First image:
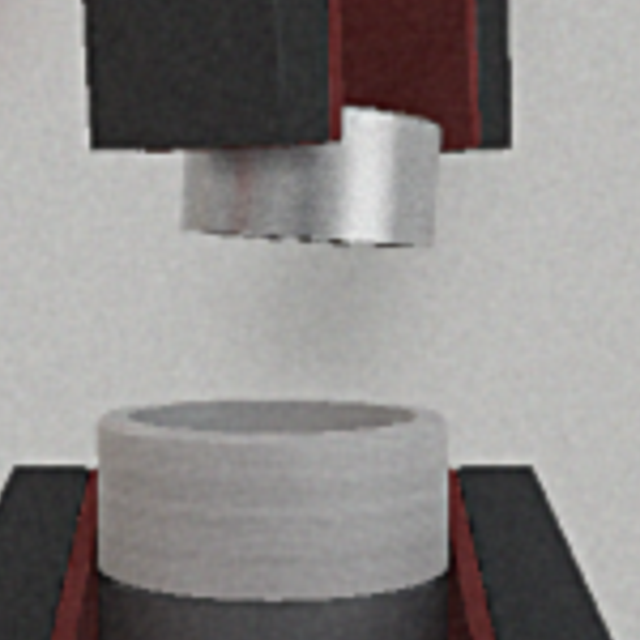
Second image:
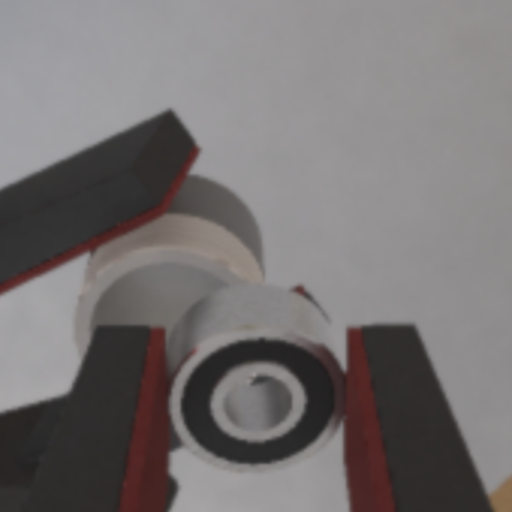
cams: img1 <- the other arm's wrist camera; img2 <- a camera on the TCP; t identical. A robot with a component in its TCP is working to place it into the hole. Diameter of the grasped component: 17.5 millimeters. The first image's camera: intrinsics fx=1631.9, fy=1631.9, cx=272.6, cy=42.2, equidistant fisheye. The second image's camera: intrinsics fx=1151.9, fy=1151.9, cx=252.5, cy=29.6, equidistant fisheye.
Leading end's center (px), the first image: (306, 240)
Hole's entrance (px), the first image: (273, 415)
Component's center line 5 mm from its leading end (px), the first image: (311, 167)
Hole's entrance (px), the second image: (170, 335)
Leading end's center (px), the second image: (251, 358)
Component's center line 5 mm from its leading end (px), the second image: (255, 384)
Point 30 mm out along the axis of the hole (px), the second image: (156, 491)
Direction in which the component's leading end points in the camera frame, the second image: [-0.08, -0.26, 0.96]
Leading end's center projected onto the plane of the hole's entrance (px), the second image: (249, 309)
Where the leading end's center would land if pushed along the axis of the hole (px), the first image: (306, 401)
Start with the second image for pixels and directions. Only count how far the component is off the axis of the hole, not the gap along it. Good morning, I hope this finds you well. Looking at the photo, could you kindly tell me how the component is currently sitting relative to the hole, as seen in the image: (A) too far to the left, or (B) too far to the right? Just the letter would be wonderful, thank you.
B
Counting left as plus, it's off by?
-8.7 mm
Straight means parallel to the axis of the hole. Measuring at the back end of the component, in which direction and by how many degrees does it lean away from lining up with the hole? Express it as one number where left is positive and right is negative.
-3°
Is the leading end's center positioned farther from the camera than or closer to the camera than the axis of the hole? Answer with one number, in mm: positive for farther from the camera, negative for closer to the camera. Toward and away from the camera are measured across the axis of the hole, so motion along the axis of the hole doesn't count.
-3.6
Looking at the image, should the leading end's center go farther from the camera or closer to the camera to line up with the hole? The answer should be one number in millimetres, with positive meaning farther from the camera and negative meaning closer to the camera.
3.6
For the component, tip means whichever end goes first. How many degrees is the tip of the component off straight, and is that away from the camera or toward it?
2°, toward the camera
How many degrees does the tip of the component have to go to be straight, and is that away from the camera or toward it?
2°, away from the camera
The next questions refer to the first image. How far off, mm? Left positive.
-2.2 mm
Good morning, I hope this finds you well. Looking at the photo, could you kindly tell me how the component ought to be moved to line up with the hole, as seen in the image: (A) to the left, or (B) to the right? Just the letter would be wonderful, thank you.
A
